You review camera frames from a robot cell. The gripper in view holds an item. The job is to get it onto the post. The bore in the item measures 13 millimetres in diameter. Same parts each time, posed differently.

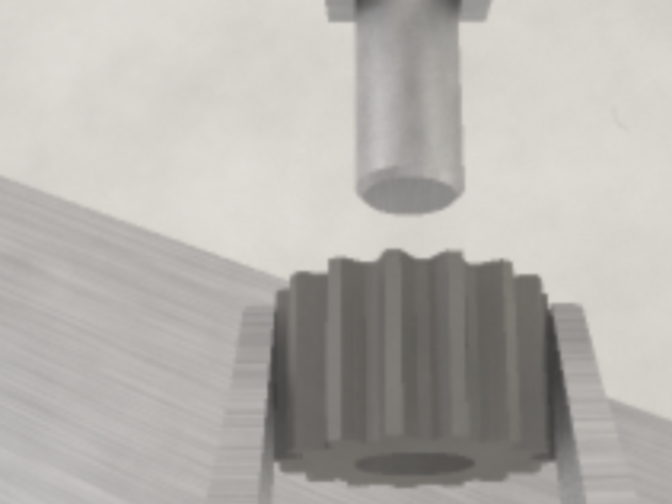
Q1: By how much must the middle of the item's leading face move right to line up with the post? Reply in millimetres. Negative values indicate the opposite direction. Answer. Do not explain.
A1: 0
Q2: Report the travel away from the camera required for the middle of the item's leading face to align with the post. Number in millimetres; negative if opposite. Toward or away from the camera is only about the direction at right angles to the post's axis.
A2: 0
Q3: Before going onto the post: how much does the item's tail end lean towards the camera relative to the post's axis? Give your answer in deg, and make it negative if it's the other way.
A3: 0
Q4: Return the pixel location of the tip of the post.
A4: (410, 196)
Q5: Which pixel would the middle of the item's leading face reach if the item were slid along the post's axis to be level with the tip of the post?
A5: (410, 196)

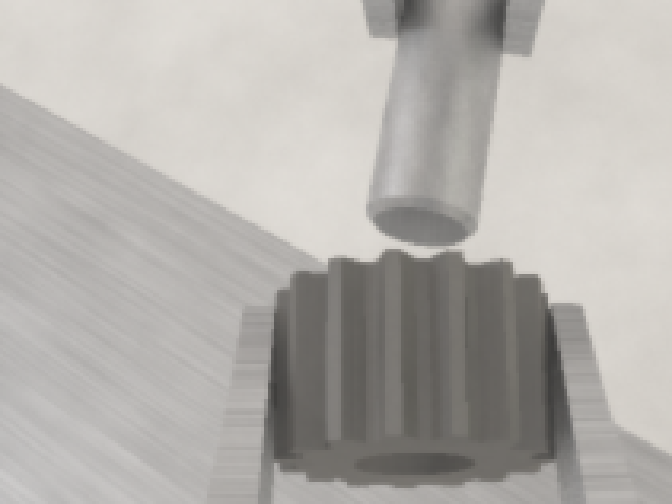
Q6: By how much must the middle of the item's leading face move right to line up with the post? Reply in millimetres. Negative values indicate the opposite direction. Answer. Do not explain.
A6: 0
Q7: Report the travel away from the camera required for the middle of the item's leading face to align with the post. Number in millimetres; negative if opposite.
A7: -2
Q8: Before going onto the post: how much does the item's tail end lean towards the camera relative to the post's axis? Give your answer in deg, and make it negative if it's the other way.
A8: +1
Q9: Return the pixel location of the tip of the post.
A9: (420, 227)
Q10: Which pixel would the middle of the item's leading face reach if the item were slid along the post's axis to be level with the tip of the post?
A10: (422, 235)

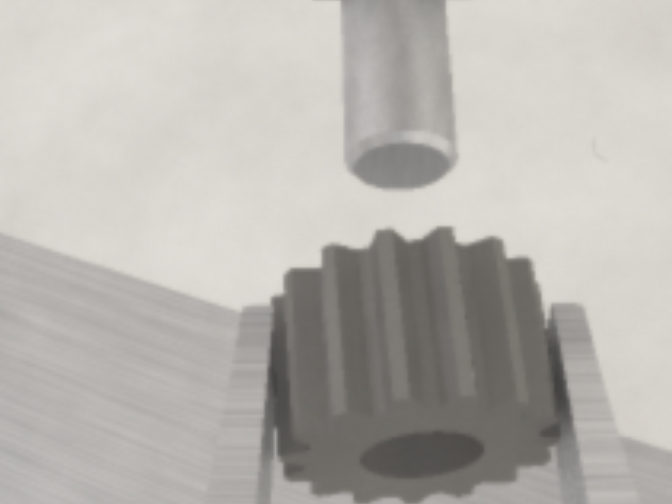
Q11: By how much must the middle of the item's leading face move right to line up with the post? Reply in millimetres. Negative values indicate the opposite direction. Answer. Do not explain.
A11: 0
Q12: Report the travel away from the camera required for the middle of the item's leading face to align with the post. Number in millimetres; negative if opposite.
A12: -6
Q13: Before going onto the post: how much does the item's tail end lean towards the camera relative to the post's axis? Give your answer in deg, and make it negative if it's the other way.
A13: +6
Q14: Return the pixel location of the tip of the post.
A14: (401, 167)
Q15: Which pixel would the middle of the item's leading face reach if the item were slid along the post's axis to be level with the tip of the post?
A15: (399, 193)

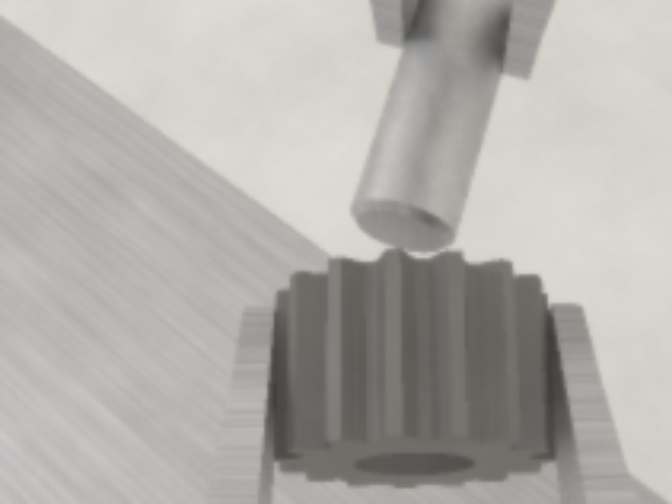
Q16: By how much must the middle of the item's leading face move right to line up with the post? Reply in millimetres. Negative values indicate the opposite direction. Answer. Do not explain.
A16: -3
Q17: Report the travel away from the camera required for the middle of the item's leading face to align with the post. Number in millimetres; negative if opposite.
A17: +3
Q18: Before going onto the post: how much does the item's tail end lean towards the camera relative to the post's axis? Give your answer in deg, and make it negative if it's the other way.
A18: +2
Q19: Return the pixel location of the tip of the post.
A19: (400, 232)
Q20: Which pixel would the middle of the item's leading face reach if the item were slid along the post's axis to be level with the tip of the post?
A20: (431, 232)

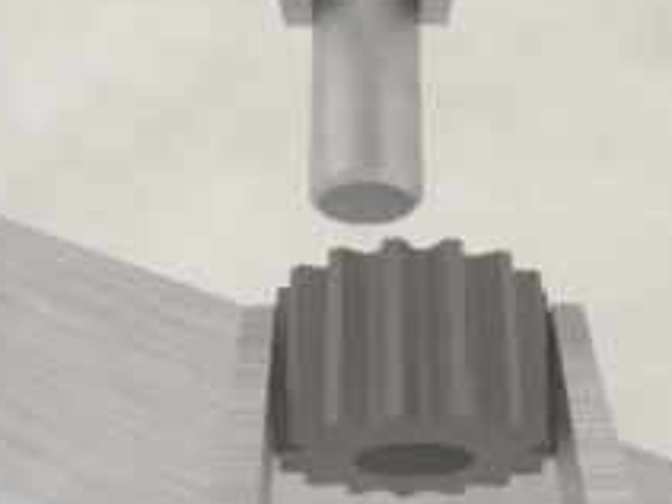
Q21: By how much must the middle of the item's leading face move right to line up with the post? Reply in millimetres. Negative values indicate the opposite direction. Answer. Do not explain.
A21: -5
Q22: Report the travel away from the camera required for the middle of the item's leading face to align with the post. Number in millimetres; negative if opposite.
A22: -6
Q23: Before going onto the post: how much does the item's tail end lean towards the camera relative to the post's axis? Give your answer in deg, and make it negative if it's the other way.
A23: +3
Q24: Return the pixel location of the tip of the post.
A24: (366, 204)
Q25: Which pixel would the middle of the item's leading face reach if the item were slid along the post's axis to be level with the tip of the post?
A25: (410, 226)

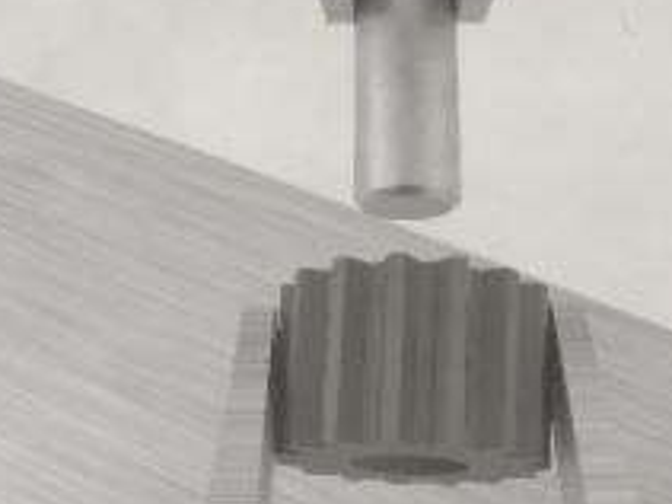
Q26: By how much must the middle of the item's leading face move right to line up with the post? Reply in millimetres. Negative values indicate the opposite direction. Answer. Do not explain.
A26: -1
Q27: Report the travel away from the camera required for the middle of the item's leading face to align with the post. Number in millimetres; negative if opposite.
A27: +6
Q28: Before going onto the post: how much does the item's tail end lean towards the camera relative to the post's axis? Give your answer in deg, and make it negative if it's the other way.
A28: +6
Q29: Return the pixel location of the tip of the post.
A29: (408, 208)
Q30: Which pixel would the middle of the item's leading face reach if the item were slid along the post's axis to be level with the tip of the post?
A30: (414, 194)

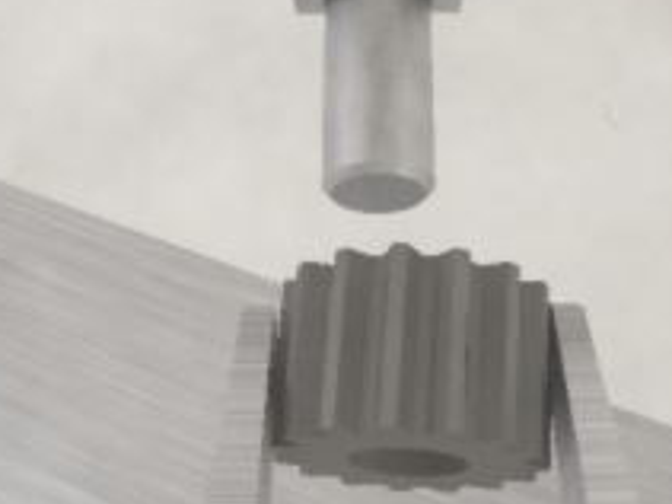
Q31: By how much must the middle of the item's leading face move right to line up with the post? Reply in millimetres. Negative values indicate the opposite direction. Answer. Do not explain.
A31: -4
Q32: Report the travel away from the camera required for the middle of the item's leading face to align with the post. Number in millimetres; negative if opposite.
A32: -5
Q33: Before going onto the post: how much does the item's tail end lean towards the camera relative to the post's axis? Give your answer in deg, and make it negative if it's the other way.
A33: +2
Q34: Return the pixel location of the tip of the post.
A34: (378, 194)
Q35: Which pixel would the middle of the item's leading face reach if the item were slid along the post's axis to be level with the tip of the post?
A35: (416, 211)

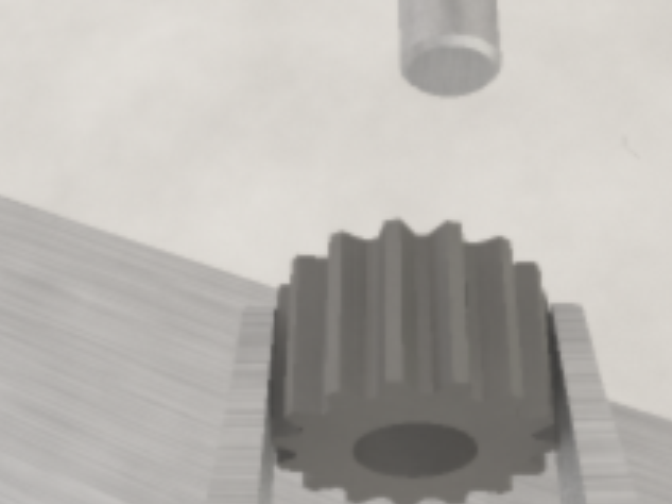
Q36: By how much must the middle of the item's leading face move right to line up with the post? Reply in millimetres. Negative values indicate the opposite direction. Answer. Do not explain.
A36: +5
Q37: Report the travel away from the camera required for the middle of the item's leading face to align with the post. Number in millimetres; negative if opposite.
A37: -1
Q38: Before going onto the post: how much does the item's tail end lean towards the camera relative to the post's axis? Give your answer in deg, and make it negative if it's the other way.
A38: +8
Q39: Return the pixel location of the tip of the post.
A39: (450, 72)
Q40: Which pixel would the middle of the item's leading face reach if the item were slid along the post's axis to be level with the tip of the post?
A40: (407, 78)
